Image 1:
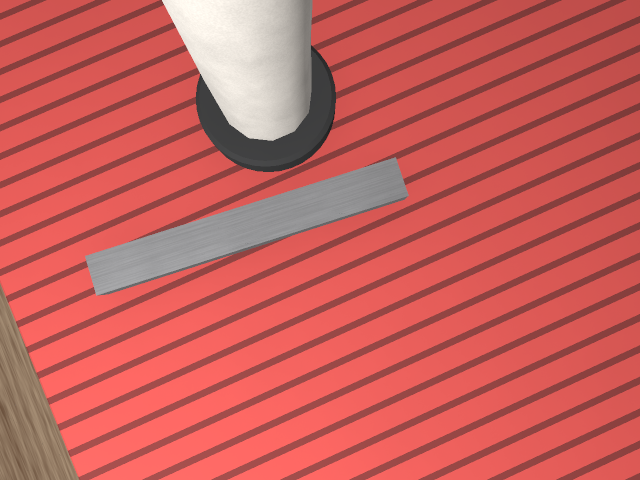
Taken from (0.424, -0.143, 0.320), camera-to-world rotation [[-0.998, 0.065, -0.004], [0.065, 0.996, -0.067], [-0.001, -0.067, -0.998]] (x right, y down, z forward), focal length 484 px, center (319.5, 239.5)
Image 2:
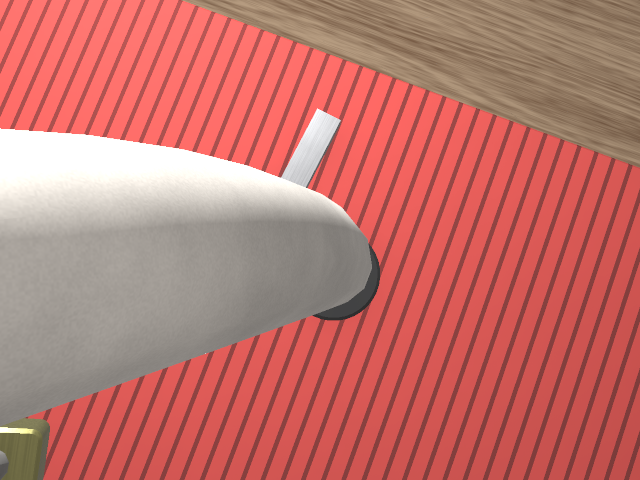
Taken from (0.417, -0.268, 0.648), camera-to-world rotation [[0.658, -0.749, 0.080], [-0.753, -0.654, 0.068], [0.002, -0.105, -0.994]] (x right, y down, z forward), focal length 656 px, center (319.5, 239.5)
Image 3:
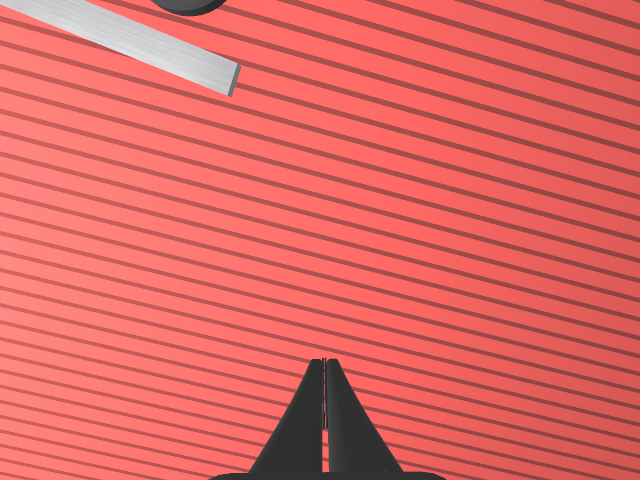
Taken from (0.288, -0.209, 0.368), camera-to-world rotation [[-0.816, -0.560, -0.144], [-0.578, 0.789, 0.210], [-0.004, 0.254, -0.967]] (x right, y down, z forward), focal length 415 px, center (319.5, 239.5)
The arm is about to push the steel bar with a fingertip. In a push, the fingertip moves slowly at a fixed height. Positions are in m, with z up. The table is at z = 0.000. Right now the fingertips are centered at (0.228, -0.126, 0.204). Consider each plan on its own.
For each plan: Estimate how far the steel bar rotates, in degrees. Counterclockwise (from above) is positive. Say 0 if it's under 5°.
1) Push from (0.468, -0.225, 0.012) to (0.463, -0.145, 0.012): -21
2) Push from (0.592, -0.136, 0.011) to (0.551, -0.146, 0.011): 0
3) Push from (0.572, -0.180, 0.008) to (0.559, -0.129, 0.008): 17
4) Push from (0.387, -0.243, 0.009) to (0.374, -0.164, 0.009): -23
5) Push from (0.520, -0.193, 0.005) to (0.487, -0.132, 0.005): 31
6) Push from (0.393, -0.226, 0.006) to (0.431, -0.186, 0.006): -11
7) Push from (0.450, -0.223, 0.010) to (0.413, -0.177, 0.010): -16
